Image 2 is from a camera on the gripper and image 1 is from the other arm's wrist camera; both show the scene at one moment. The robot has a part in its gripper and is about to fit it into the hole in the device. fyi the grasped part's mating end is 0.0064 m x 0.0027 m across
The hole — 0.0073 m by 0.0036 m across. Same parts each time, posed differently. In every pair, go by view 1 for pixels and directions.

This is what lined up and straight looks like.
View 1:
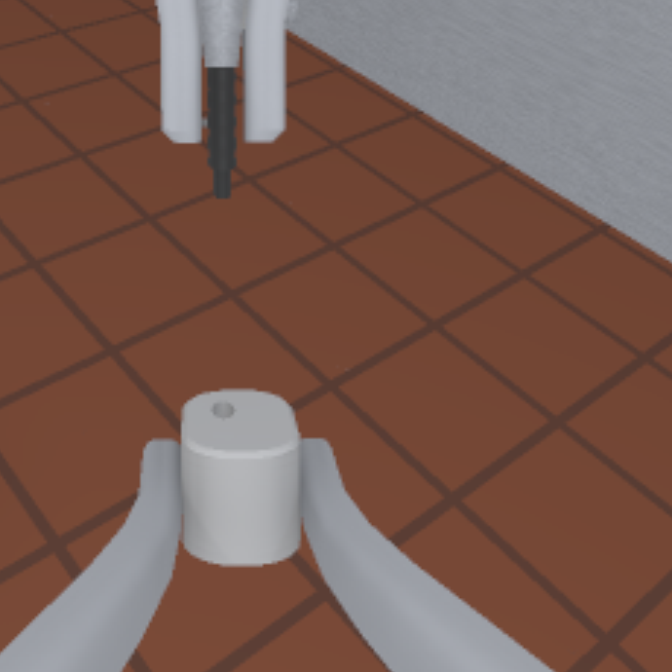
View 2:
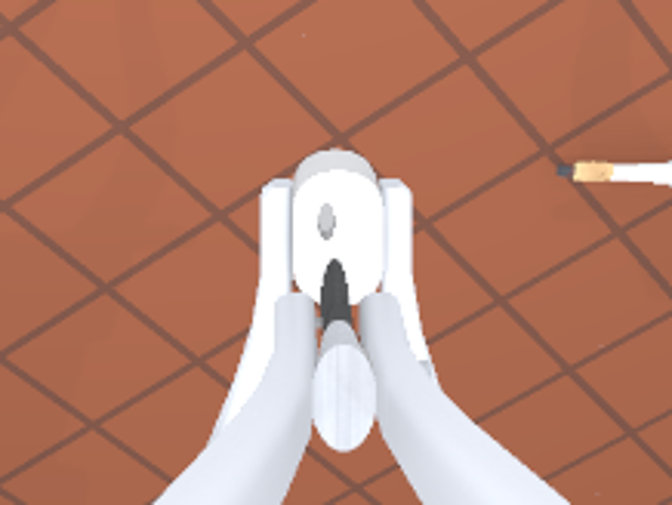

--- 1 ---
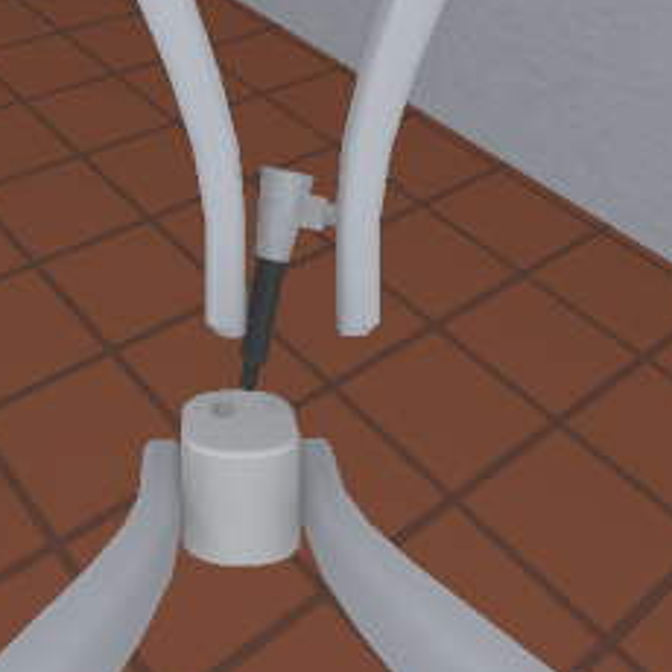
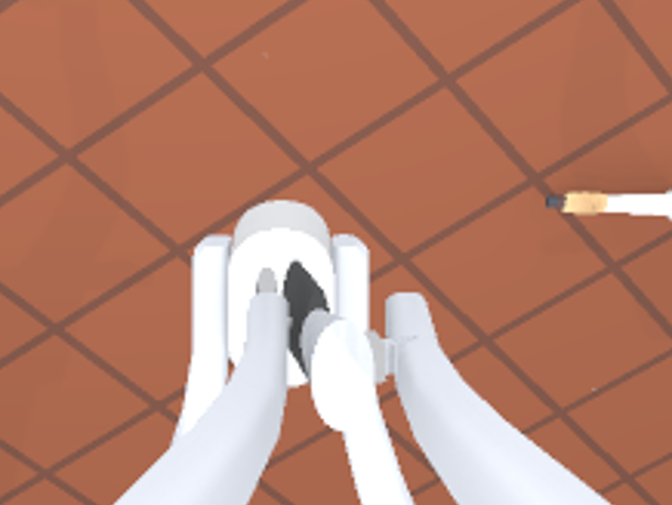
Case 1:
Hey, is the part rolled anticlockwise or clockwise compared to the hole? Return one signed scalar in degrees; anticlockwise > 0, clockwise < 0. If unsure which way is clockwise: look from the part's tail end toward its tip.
0
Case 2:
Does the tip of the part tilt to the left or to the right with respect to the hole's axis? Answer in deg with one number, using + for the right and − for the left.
-11
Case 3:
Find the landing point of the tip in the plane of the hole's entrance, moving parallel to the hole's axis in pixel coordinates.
[247, 409]

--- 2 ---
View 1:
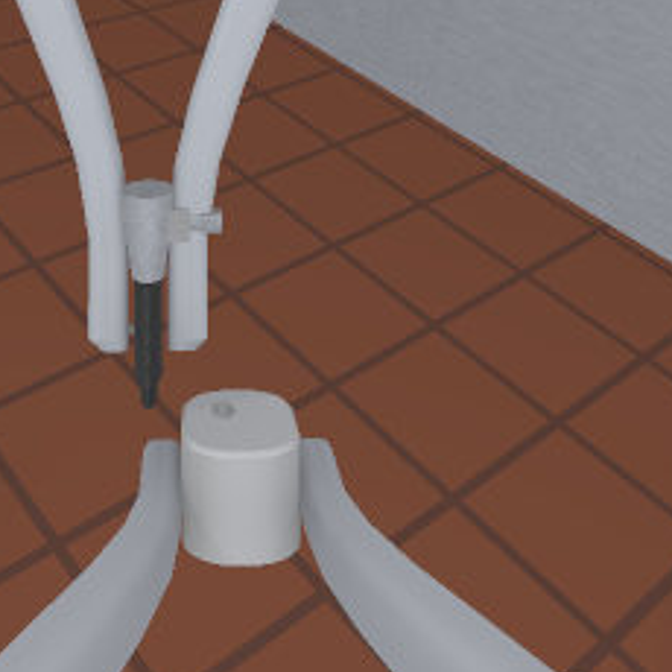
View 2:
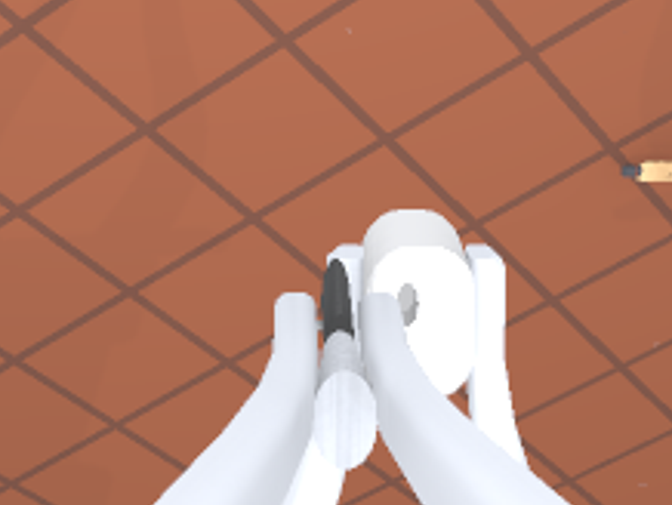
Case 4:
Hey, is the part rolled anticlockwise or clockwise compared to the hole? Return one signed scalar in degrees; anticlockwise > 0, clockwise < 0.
0
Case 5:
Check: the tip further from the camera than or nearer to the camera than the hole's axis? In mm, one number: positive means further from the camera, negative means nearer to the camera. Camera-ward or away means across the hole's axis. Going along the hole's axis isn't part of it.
3.5
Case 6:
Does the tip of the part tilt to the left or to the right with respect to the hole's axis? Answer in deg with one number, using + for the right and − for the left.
0
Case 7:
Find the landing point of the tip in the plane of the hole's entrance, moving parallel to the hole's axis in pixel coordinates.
[148, 402]

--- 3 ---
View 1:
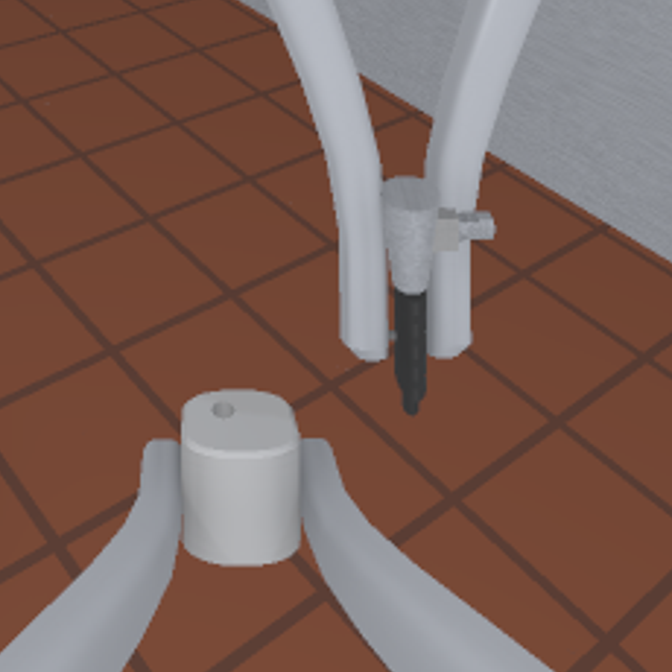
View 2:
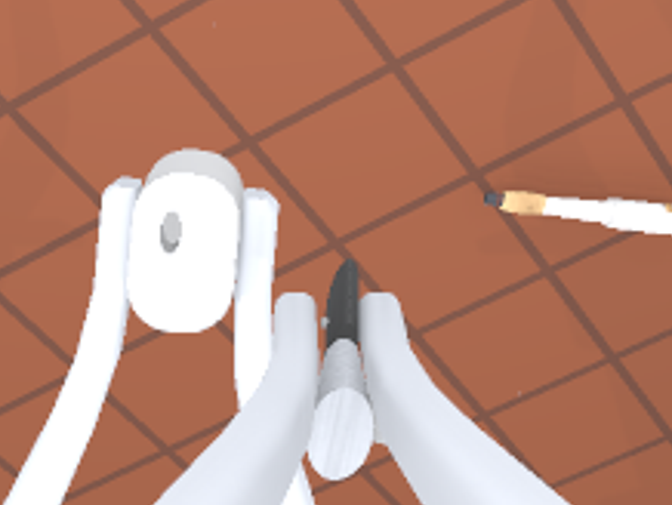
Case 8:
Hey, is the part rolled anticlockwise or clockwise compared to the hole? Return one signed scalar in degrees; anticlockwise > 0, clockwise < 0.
-5
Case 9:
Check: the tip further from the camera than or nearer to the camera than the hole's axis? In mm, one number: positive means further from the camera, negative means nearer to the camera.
-1.3
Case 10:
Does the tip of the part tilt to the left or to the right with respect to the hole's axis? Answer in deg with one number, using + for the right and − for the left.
1
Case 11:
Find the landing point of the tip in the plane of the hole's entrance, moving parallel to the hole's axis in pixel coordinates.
[410, 420]
